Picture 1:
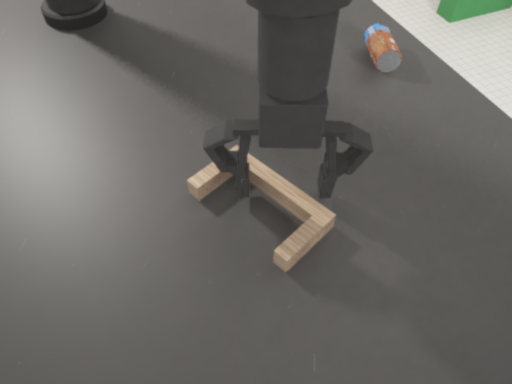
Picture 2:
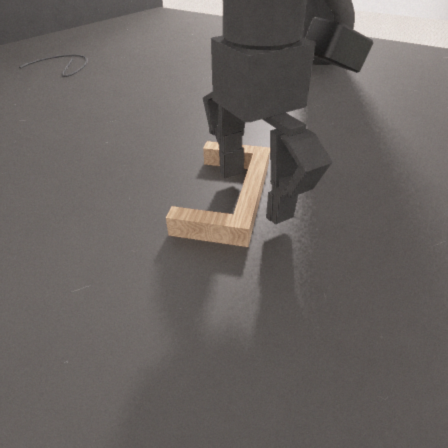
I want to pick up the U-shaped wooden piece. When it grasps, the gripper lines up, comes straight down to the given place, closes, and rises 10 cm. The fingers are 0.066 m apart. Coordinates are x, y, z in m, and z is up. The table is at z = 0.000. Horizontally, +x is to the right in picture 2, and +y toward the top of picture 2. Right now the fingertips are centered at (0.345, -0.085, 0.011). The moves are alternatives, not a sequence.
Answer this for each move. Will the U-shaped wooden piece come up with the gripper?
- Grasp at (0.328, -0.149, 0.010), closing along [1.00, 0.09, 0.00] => No
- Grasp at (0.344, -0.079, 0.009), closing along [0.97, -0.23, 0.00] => Yes
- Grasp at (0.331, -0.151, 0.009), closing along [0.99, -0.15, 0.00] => No
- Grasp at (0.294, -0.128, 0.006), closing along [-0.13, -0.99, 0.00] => Yes
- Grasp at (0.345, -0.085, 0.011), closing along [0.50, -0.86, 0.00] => Yes
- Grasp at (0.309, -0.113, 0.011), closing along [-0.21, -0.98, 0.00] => Yes
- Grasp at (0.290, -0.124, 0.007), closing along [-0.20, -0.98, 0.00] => Yes
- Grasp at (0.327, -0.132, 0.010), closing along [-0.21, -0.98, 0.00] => No
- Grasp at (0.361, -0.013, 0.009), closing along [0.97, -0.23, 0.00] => No
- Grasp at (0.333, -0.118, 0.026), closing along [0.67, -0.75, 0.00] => No
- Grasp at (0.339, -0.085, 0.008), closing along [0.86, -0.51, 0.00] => Yes
